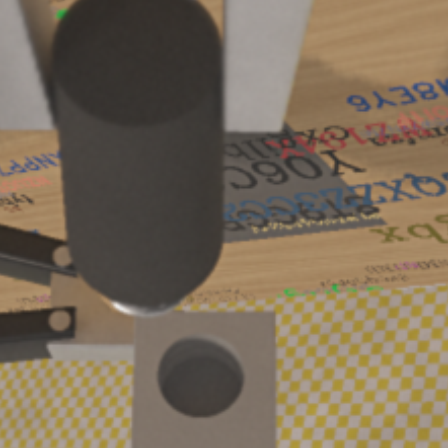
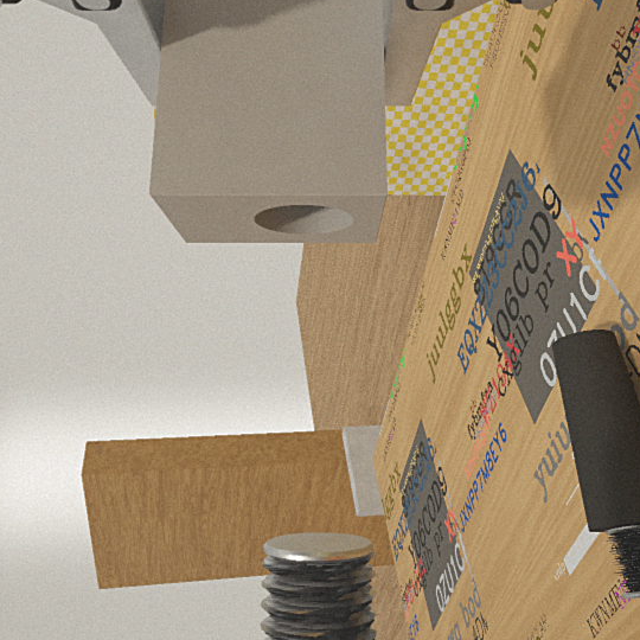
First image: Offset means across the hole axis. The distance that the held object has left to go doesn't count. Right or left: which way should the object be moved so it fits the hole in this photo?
right
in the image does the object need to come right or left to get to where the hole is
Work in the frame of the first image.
right
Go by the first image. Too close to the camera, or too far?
Too far.
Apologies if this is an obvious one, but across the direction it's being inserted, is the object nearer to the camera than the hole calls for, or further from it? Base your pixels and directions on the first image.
further
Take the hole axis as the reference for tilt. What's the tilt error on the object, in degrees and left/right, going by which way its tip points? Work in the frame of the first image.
2° left
